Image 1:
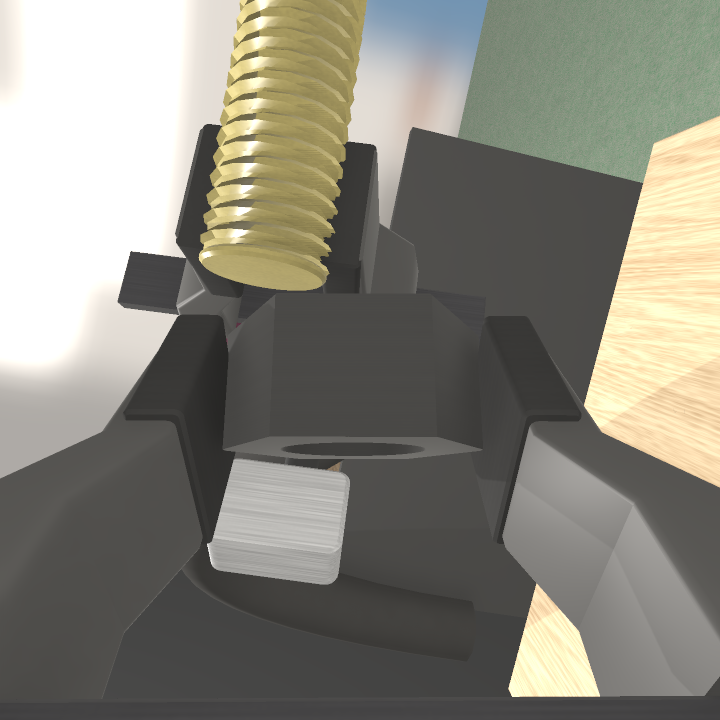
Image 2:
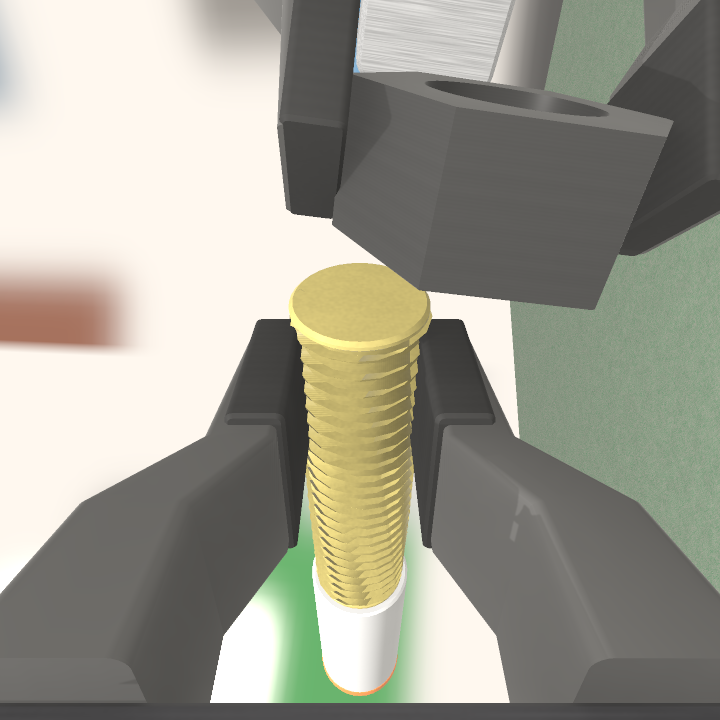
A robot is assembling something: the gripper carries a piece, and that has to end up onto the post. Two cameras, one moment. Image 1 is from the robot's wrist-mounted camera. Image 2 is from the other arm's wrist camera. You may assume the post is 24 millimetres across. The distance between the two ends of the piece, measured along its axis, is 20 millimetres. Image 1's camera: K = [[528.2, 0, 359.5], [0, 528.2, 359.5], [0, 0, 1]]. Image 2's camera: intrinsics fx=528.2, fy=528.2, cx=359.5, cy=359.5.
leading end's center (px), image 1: x=353, y=333
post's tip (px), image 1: x=263, y=274
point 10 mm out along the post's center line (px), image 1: x=254, y=328
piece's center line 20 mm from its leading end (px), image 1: x=353, y=447
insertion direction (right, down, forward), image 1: [0.13, -0.99, 0.11]
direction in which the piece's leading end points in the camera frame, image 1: [0.00, -0.97, 0.26]
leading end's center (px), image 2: x=476, y=244
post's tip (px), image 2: x=359, y=298
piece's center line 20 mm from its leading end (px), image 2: x=514, y=100
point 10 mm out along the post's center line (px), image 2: x=359, y=243
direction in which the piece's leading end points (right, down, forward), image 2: [-0.13, 0.83, 0.54]
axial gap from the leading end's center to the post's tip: 9.0 mm
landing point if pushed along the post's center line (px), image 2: x=468, y=292
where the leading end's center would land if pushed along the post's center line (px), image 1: x=360, y=284

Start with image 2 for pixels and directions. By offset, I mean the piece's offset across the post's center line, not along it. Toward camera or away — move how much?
3.8 mm toward the camera.

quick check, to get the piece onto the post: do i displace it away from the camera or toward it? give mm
toward the camera, 3.8 mm

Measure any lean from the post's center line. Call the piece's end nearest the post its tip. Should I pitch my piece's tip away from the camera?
Yes.

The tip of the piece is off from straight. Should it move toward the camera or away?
away

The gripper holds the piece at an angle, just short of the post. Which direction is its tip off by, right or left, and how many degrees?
Left, 6 degrees
